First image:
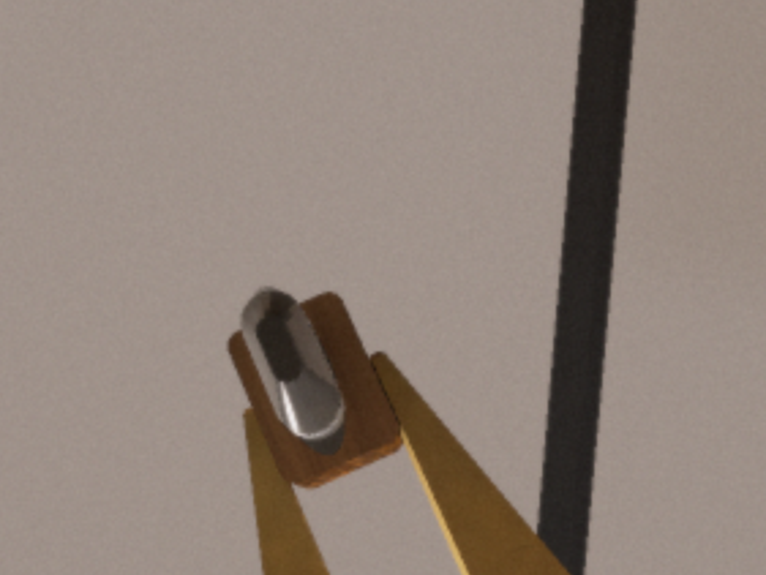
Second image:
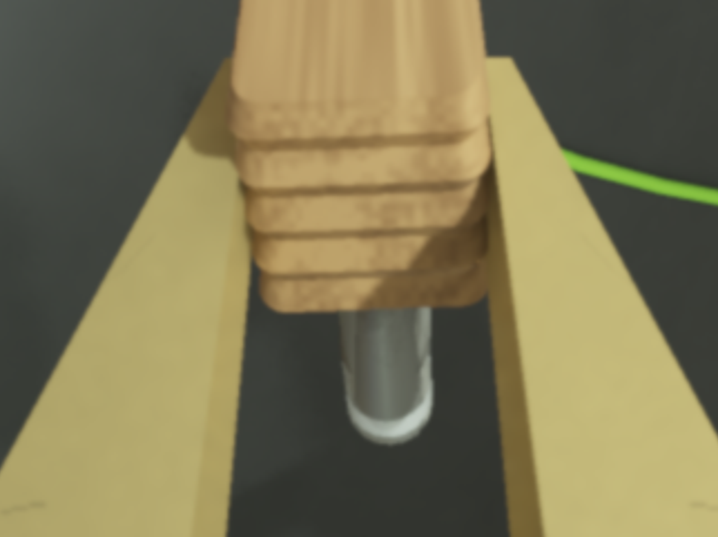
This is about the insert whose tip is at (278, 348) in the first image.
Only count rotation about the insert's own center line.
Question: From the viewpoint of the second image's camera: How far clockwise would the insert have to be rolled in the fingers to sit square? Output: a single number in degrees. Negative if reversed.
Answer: 0.0
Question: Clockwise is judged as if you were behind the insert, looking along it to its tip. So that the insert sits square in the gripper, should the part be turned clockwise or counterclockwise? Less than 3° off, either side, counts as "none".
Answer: none
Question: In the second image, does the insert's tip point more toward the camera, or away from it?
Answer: Away
